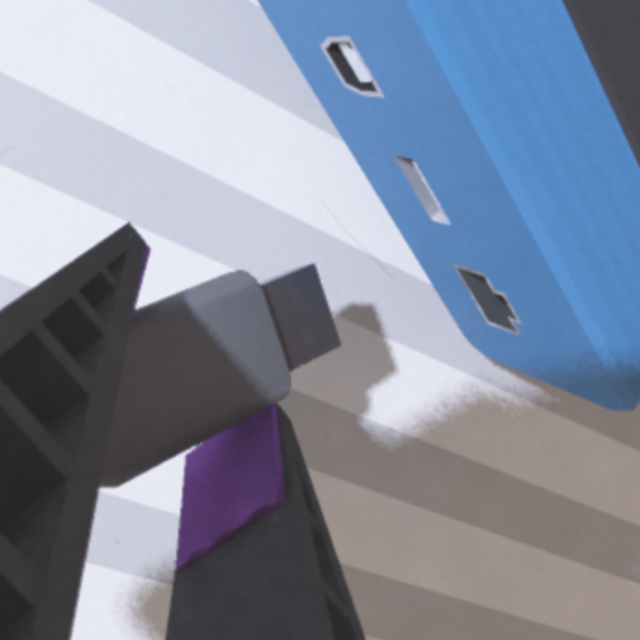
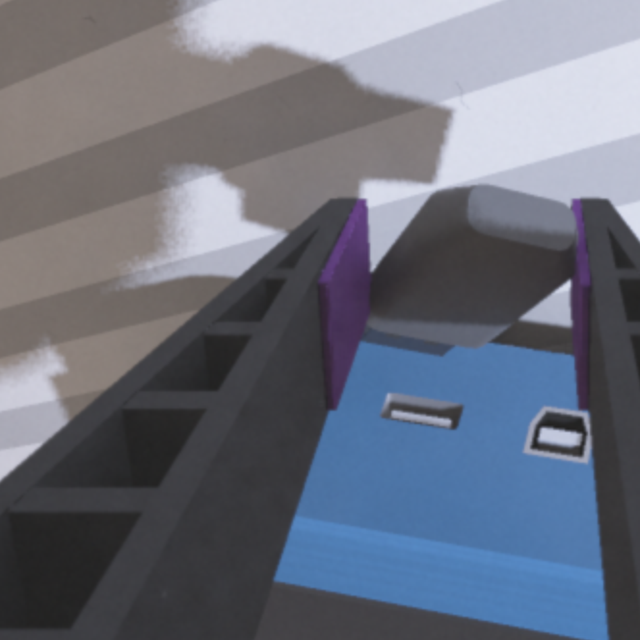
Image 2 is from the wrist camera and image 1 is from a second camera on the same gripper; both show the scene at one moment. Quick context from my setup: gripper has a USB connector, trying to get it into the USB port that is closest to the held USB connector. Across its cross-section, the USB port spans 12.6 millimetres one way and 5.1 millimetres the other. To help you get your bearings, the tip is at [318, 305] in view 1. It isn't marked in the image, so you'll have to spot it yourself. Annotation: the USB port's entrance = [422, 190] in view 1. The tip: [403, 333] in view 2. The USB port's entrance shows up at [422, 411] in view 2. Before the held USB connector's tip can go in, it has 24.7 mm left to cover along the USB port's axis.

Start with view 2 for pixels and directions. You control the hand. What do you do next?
Tilt the USB connector's tail end 17.0° to the left and 28.3° further from the camera, pivoting on its tip. Twist it 11.0° clockwise, as seen from its tail end. Shift the USB connector 1.4 mm to the right and 5.4 mm further from the camera. Then slide it straight in.
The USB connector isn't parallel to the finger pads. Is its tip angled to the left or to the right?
Left
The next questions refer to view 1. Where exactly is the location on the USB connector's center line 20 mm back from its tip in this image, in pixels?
[212, 355]
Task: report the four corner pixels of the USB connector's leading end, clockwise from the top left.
[294, 267], [316, 262], [343, 345], [320, 348]
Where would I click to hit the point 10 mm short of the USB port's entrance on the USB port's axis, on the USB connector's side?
[374, 234]
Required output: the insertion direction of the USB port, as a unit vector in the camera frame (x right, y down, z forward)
[0.73, -0.65, 0.19]
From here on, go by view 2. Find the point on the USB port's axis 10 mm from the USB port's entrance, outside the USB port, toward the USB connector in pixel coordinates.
[417, 370]
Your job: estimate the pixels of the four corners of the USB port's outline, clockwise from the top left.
[388, 392], [464, 404], [456, 430], [379, 417]
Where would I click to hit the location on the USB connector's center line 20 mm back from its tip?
[446, 291]
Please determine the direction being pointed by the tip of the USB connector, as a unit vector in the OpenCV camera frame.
[-0.37, 0.38, 0.85]
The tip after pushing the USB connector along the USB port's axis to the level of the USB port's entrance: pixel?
[416, 440]
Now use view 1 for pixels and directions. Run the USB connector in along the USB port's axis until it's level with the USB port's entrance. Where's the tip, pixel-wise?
[443, 192]
